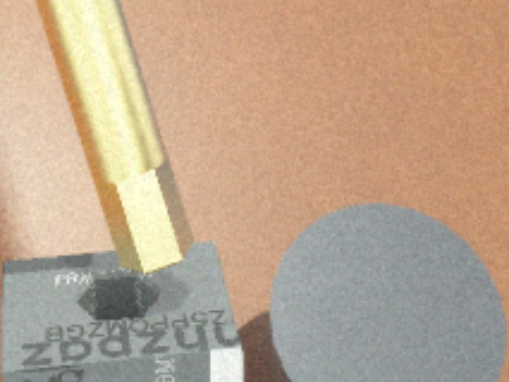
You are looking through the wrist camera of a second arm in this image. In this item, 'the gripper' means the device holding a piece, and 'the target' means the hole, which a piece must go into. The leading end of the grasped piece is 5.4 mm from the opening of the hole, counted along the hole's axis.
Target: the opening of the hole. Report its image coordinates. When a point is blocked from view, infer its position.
(117, 295)

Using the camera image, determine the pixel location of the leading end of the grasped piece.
(159, 258)

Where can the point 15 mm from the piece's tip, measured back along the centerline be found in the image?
(114, 118)

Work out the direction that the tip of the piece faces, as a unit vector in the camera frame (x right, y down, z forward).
[0.28, 0.94, 0.18]

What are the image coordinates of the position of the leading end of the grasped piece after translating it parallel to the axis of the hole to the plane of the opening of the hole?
(161, 304)

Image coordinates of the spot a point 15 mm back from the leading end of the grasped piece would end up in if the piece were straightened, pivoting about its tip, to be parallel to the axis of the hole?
(152, 123)

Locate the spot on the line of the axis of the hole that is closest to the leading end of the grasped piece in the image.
(114, 249)

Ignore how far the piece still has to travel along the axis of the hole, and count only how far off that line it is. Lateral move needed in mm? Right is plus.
-4 mm

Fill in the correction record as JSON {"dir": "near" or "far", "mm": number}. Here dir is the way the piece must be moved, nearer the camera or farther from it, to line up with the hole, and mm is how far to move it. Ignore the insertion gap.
{"dir": "far", "mm": 2}

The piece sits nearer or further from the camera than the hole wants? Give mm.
Nearer, 2 mm.

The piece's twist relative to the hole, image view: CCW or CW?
CCW

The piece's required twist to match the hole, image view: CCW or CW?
CW

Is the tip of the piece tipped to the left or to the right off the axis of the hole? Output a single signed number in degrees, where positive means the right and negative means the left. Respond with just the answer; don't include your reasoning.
14

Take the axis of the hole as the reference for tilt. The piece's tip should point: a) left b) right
a

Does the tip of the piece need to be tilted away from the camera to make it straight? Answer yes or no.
yes

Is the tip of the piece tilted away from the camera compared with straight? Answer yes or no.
no
